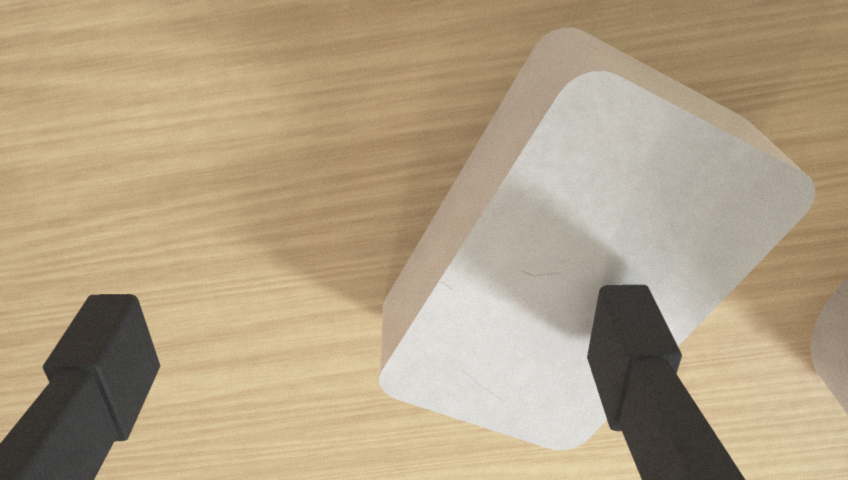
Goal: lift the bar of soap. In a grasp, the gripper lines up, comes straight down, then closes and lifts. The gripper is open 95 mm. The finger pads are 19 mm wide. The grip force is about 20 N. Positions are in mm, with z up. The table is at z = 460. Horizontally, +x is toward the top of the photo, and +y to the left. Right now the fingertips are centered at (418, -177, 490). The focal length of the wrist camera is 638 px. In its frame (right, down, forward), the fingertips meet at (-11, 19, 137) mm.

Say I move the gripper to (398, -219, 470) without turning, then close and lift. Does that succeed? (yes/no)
yes

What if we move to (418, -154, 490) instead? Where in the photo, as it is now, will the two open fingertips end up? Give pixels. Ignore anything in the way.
(43, 333) and (486, 324)

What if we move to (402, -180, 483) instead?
(191, 361) and (591, 353)

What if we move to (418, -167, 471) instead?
(135, 278) and (532, 271)

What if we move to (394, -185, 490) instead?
(210, 406) and (612, 398)

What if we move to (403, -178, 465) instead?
(201, 310) and (567, 303)
